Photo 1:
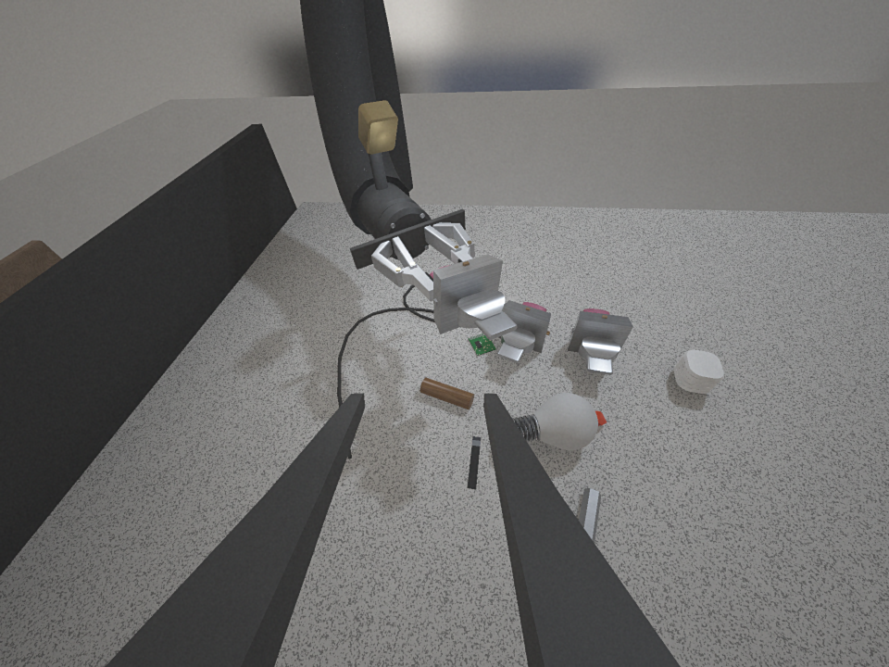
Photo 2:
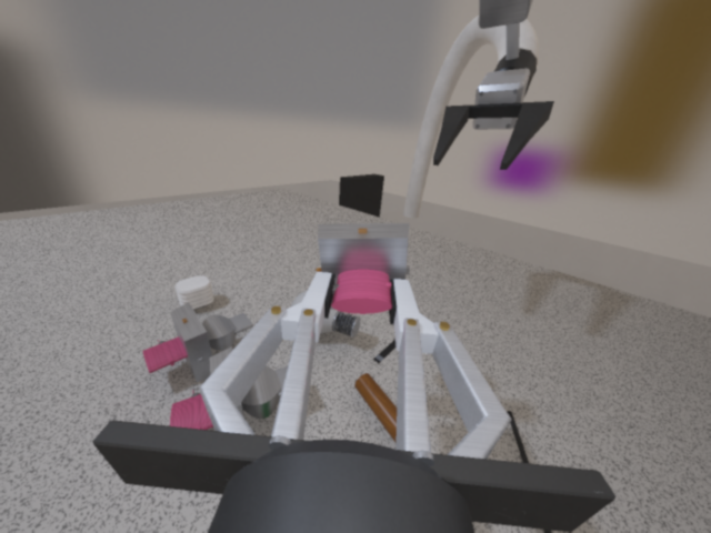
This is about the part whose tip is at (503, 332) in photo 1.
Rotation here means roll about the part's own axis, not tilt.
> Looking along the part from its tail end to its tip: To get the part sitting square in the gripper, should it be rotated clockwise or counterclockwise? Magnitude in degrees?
clockwise, 6°
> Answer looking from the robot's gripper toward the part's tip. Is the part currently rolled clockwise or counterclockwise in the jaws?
counterclockwise
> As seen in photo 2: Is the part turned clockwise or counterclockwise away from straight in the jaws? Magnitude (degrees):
counterclockwise, 6°
